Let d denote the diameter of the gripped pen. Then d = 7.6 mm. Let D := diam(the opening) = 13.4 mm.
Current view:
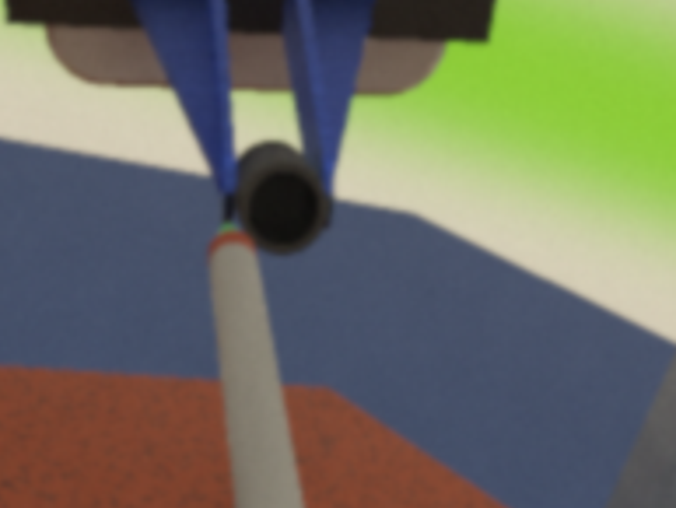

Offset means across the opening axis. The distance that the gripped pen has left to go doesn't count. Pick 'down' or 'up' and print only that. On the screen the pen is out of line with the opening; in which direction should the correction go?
down

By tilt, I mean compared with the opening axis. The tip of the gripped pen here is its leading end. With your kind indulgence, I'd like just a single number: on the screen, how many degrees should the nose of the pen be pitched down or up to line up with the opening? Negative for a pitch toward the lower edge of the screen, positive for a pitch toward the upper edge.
-10°

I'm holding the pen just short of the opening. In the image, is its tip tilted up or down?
Up

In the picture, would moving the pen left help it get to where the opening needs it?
No

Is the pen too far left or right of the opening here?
left

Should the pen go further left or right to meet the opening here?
right
